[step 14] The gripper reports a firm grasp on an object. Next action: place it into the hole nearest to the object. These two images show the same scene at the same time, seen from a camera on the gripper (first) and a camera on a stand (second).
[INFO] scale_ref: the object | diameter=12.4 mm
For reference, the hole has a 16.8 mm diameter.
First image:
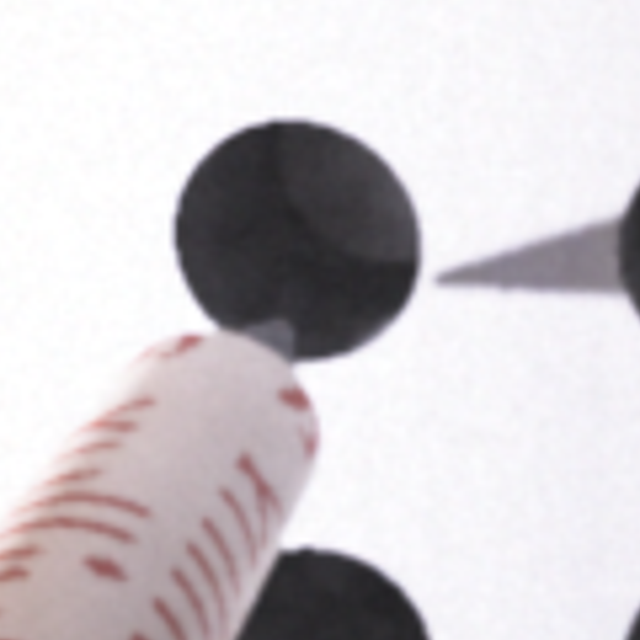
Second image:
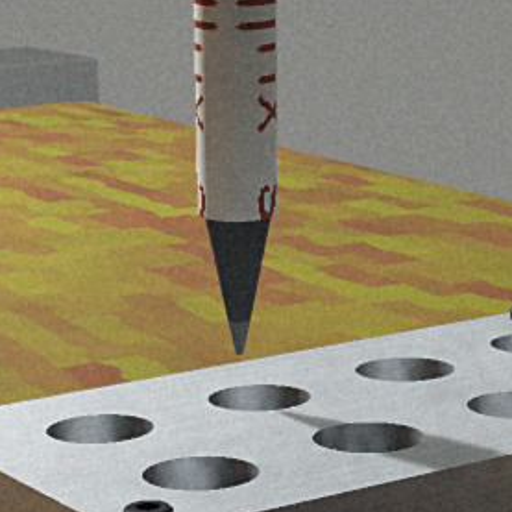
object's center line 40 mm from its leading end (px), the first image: (144,538)
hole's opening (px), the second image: (259,397)
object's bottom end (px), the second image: (239,353)
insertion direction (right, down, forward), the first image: [-0.01, -0.28, 0.96]

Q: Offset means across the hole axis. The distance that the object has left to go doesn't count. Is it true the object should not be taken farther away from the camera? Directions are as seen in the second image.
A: No

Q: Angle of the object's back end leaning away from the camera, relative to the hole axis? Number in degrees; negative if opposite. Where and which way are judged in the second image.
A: -3.4

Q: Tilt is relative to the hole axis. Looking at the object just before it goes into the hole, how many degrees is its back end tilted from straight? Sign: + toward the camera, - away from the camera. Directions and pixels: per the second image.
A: +3.4°

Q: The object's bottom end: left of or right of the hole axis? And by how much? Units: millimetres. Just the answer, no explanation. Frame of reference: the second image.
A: left, 3.0 mm

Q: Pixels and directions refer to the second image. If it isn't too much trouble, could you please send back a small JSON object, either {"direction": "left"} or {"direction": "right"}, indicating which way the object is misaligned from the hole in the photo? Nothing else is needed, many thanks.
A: {"direction": "left"}
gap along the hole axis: 8.0 mm
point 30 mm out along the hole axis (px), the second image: (254,212)
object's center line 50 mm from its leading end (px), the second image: (235,34)
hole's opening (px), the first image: (297,242)
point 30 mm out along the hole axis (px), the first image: (177,356)

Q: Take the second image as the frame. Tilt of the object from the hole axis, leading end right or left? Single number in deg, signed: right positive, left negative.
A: -0.9
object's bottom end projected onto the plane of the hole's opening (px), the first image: (307,299)
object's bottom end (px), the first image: (279,329)
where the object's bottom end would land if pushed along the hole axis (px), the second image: (240,402)

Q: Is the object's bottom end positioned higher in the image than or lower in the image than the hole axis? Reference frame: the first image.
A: lower
